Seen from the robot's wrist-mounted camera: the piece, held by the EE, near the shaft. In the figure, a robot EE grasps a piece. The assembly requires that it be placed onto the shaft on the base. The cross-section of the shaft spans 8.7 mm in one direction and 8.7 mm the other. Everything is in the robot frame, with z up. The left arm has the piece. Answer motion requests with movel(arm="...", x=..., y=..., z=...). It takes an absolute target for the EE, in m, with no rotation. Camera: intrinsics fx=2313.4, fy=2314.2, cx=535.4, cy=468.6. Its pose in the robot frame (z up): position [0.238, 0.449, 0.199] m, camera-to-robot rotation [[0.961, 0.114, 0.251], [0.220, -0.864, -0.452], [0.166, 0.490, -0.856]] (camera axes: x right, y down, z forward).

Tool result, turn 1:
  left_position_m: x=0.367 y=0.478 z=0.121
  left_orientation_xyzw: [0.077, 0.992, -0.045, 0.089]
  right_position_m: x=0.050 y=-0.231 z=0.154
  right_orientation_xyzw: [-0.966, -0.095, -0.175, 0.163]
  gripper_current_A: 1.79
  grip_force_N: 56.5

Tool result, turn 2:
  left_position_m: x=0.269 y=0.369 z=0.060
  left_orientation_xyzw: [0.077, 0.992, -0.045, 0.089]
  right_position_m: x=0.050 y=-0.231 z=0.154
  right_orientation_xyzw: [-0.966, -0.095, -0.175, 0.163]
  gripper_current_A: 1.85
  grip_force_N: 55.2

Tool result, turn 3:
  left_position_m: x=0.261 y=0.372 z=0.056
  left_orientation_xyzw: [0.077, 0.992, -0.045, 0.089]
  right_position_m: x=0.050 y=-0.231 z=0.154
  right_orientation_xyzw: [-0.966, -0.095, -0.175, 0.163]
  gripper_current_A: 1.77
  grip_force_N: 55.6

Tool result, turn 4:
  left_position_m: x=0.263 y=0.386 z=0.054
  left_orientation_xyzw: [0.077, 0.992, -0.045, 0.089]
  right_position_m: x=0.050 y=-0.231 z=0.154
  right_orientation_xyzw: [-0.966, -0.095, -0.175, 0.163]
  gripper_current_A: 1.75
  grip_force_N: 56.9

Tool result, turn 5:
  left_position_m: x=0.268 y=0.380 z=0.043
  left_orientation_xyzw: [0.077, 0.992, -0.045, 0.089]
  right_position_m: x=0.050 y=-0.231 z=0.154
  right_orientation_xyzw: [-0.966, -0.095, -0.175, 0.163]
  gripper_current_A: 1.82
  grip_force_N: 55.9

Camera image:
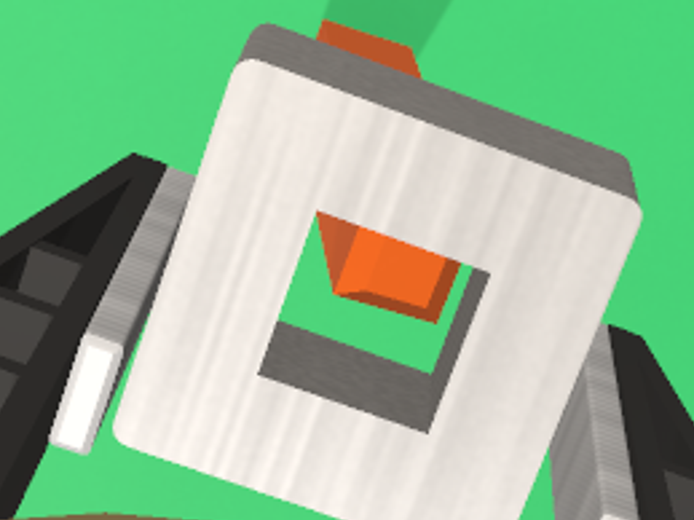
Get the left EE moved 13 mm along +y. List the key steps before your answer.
Now at x=0.268 y=0.380 z=0.043
Move by x=0.000 y=0.013 z=0.000
x: 0.268 + 0.000 = 0.268
y: 0.380 + 0.013 = 0.393
z: 0.043 + 0.000 = 0.043
Answer: movel(arm="left", x=0.268, y=0.393, z=0.043)

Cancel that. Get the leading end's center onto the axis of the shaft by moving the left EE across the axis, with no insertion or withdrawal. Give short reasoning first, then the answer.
Now at x=0.268 y=0.380 z=0.043
Move by x=0.003 y=-0.001 z=0.000
x: 0.268 + 0.003 = 0.271
y: 0.380 - 0.001 = 0.379
z: 0.043 + 0.000 = 0.043
Answer: movel(arm="left", x=0.271, y=0.379, z=0.043)

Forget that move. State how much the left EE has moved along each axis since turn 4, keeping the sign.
x=0.005 y=-0.006 z=-0.011

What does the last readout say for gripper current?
1.82 A

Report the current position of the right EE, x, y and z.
x=0.050 y=-0.231 z=0.154
